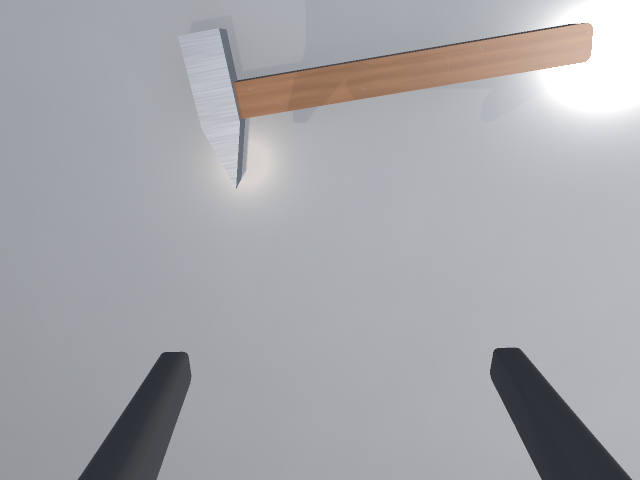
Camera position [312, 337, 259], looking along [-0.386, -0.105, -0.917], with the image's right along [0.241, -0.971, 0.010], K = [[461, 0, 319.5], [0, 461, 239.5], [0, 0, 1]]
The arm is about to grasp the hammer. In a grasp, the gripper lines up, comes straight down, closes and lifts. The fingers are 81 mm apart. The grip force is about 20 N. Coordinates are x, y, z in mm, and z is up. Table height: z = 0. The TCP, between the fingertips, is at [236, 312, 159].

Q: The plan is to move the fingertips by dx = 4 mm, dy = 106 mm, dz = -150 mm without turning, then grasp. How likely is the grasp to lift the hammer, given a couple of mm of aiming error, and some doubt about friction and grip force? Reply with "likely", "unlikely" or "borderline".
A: unlikely

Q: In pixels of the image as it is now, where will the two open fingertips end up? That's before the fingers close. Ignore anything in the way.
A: [64, 142] and [214, 141]

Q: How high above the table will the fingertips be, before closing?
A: 9 mm

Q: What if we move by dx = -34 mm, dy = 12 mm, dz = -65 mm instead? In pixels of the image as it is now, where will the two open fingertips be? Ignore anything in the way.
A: [189, 323] and [380, 321]

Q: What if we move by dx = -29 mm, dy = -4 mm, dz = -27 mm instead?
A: [209, 384] and [443, 381]

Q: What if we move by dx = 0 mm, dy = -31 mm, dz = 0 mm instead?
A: [303, 387] and [596, 383]
